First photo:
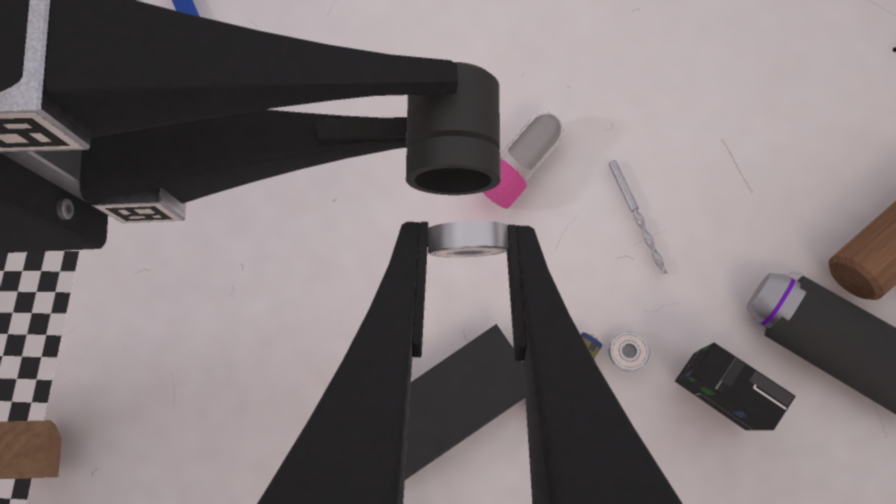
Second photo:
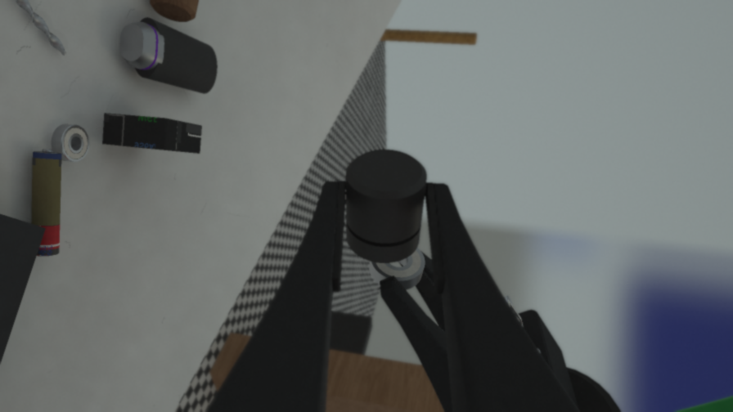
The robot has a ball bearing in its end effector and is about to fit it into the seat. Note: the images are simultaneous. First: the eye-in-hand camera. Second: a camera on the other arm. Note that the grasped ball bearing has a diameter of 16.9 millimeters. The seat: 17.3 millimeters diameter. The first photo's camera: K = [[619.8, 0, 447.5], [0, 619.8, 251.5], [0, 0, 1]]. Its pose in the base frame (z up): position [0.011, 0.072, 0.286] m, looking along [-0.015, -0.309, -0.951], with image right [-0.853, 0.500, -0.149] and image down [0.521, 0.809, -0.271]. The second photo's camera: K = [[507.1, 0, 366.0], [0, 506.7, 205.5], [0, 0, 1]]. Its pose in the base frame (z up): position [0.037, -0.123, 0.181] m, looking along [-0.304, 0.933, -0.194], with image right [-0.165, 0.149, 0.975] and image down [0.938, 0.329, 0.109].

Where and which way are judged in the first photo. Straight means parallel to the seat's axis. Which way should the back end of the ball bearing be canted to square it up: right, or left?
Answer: It should be canted left.

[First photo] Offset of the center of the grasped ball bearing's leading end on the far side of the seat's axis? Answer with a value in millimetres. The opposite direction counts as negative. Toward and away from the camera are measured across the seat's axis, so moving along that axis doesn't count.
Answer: -4.9

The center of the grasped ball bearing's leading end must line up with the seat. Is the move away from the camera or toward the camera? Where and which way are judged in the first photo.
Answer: Away

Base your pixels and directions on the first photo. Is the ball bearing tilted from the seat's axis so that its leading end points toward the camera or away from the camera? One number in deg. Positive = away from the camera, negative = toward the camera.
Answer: -5

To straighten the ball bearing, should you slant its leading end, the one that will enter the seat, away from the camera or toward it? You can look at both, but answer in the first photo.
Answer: away
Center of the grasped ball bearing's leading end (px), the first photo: (467, 228)
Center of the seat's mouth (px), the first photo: (453, 181)
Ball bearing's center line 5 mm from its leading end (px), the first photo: (468, 251)
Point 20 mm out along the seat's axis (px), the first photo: (452, 269)
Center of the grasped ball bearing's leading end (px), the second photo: (397, 258)
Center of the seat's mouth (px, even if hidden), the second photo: (382, 236)
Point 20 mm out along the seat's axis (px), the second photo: (380, 282)
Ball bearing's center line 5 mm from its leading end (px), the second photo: (395, 269)
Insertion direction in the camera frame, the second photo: [0.02, -0.76, -0.65]
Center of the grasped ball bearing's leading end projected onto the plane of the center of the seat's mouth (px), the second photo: (400, 230)
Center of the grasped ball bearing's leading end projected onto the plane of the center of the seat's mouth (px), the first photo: (467, 173)
